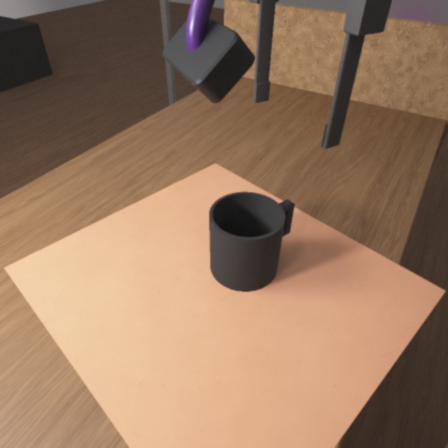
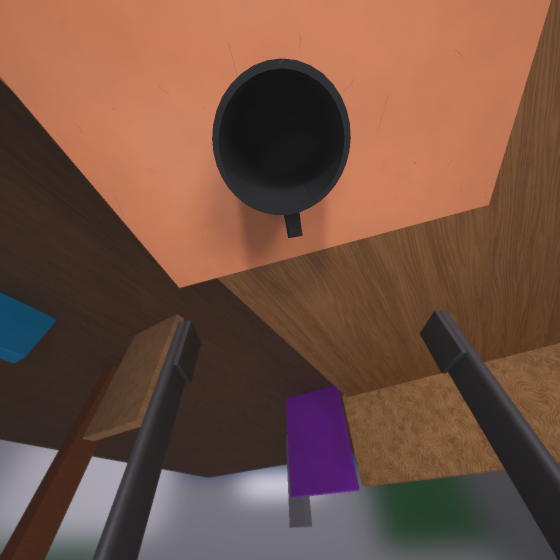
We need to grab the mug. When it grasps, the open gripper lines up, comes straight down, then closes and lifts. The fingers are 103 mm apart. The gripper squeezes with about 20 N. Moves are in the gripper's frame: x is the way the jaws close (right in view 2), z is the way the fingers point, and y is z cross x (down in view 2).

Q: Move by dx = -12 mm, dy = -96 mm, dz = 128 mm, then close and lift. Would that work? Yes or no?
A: No
